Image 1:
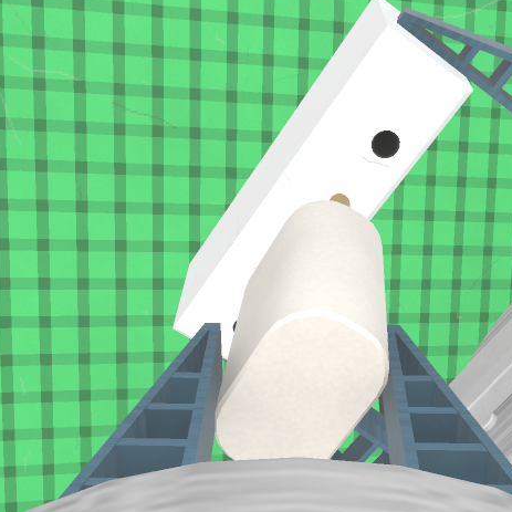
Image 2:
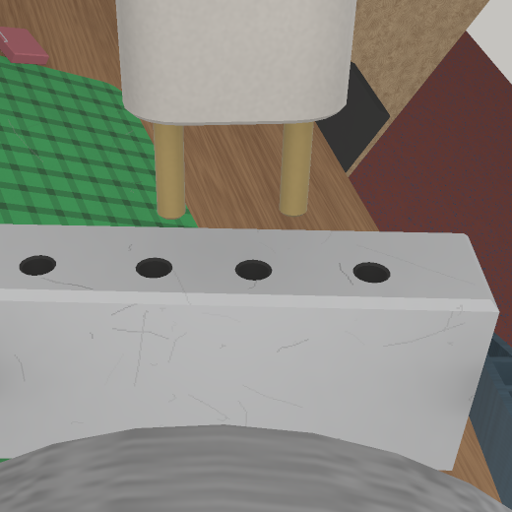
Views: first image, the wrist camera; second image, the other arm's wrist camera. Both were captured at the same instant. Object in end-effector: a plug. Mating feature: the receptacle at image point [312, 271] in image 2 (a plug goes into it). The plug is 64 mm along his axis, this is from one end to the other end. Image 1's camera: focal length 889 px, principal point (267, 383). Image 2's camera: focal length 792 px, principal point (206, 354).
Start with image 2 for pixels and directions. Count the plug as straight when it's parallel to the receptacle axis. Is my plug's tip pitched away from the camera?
No.
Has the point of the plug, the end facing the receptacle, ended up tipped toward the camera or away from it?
Toward the camera
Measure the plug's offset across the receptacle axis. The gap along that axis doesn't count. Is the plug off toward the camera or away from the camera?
away from the camera
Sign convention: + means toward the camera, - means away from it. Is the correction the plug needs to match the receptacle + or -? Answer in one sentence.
The correction is +.
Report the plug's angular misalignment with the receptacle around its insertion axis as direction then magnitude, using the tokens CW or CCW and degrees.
CCW 4.0
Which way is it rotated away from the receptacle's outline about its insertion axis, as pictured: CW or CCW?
CCW
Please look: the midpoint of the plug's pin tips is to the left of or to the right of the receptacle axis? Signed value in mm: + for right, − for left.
-13.3
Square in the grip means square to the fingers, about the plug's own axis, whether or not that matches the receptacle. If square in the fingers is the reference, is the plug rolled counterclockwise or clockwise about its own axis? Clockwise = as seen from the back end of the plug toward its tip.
clockwise
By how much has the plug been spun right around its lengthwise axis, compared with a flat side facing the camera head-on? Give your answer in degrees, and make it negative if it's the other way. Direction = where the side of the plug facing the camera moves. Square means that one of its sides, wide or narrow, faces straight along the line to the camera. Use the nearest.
3.9
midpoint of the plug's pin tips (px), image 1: (315, 239)
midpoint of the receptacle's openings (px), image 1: (358, 180)
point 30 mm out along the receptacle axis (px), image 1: (365, 236)
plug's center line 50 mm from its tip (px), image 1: (302, 356)
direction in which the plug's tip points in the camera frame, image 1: [0.09, -0.53, 0.85]
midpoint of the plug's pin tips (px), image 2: (232, 213)
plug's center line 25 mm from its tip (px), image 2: (234, 48)
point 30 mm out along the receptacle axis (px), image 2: (331, 88)
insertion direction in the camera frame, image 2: [0.00, 0.77, 0.64]
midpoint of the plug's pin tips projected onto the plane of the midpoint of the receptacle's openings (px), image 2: (231, 262)
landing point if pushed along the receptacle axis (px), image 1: (315, 222)
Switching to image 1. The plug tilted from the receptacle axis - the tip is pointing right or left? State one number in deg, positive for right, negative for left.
2.6
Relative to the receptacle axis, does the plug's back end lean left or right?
left
